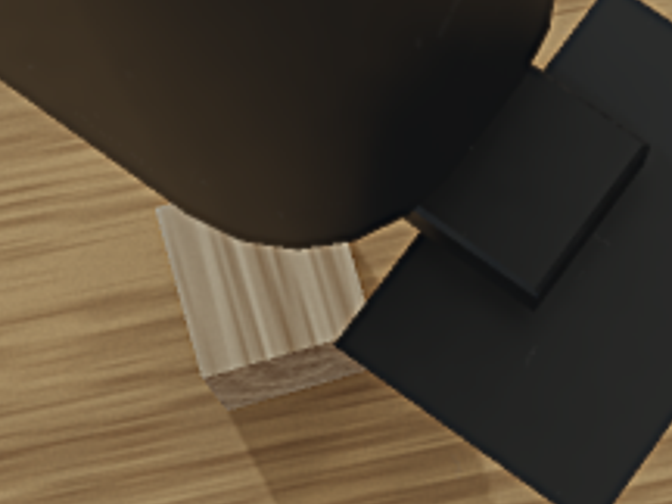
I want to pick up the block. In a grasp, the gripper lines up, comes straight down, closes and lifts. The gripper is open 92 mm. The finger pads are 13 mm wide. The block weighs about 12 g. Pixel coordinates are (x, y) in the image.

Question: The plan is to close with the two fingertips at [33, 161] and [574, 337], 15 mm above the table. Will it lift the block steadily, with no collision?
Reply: Yes
